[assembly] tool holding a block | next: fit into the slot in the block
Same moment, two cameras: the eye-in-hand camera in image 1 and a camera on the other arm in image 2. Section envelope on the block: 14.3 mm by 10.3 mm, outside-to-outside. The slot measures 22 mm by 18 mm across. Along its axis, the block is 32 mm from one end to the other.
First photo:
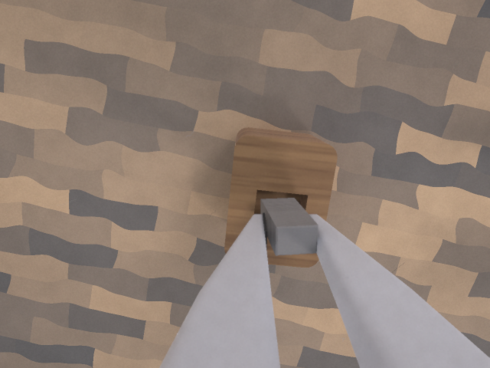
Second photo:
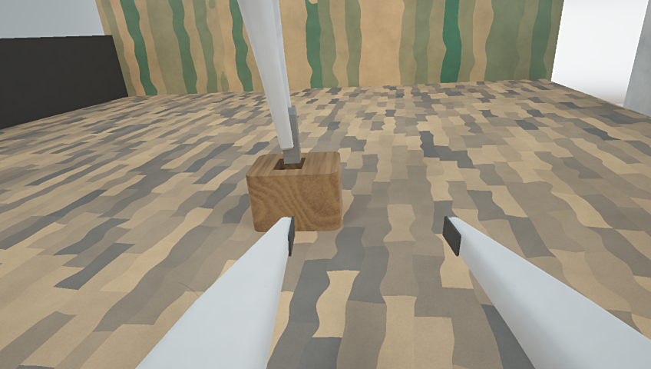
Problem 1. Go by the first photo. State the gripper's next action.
Tilt the block's rear end 6° left and 2° to the near side, pivoting on its tip. Turn it 6° clockwise, as seen from its rear end. Then slide it straight in.
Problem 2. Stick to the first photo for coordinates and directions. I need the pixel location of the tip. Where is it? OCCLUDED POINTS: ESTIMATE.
(277, 209)
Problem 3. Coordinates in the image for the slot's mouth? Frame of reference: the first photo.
(279, 212)
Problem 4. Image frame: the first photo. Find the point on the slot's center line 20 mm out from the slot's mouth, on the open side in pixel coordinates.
(285, 229)
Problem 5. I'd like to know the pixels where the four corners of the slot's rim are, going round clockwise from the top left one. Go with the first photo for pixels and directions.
(256, 189), (308, 195), (301, 234), (252, 229)
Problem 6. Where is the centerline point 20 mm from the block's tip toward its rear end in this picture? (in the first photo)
(288, 227)
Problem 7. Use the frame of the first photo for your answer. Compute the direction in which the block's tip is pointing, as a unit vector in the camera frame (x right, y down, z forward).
[-0.12, -0.25, 0.96]
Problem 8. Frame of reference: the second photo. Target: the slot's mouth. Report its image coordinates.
(290, 163)
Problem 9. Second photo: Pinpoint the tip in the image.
(292, 159)
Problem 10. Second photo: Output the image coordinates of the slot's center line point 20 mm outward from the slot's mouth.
(286, 133)
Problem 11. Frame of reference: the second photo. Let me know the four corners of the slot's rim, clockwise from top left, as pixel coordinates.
(279, 158), (306, 157), (301, 169), (272, 170)
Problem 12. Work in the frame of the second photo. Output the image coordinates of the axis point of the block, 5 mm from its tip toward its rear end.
(292, 152)
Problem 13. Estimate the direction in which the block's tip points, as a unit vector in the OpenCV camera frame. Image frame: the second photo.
[0.07, 0.88, 0.48]
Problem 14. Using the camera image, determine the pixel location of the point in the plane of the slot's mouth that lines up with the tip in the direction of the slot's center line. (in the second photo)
(293, 162)
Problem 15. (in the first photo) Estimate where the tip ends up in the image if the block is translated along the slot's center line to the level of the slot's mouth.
(276, 207)
